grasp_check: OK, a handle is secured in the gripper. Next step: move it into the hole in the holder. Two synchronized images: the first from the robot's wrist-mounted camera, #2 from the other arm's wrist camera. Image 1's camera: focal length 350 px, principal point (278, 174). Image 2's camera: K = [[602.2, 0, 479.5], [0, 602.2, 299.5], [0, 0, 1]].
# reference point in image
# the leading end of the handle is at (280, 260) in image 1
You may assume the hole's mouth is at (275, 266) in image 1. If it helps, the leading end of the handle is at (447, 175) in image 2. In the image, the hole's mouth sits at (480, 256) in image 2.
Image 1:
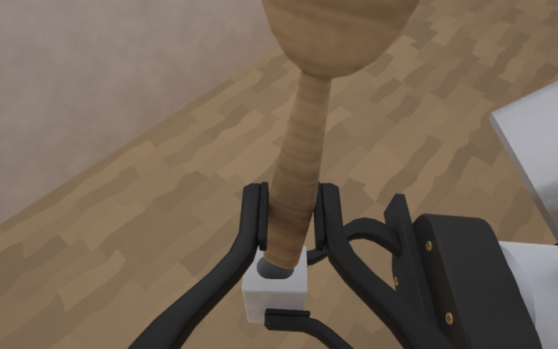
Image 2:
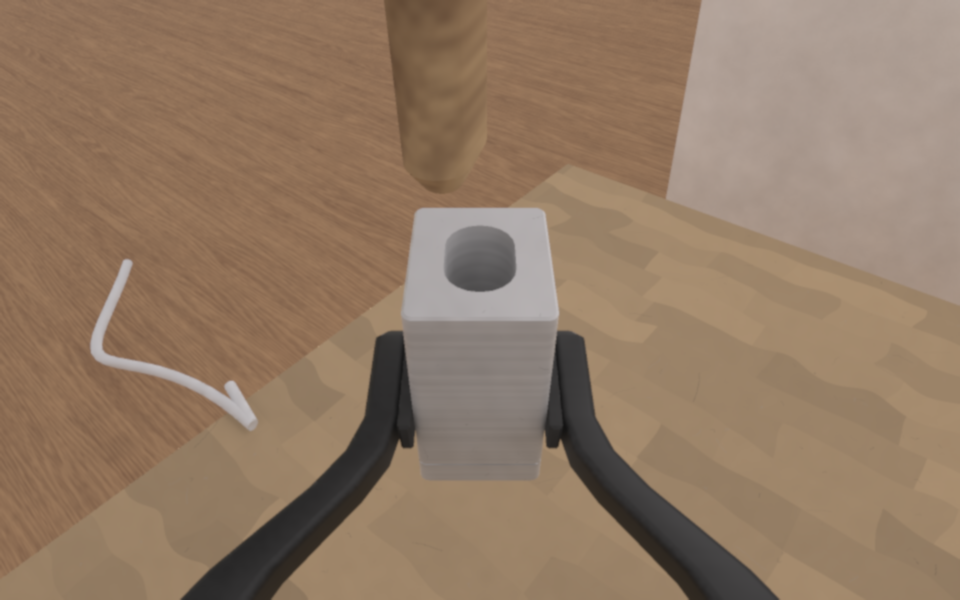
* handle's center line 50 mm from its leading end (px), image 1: (295, 181)
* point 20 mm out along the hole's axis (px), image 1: (275, 244)
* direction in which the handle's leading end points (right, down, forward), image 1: [-0.08, 0.63, 0.77]
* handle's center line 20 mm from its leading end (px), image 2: (438, 23)
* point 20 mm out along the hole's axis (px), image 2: (480, 137)
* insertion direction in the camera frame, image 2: [0.00, 0.74, 0.68]
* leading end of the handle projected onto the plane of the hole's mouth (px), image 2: (451, 264)
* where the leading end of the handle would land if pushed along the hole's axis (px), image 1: (279, 276)
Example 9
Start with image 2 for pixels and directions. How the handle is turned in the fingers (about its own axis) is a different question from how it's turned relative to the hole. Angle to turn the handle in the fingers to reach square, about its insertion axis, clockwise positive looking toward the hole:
-20°
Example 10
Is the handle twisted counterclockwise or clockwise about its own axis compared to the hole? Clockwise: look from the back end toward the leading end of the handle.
clockwise
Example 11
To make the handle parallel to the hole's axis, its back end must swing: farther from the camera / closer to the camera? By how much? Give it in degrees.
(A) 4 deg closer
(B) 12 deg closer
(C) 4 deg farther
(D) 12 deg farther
C
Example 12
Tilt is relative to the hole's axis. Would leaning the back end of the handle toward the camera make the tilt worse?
Yes
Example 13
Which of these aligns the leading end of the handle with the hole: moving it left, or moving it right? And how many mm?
right, 4.4 mm
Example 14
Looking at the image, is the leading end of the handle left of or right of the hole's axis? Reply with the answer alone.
left
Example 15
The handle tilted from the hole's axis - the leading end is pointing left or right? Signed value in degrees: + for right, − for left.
1
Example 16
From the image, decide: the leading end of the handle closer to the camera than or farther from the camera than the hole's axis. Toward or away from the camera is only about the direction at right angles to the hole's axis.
closer
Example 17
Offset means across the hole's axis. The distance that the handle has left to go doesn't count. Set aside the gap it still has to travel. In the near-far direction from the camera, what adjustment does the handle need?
Move it farther from the camera.
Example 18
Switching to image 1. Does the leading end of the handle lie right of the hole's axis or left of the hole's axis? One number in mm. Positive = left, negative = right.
-1.9
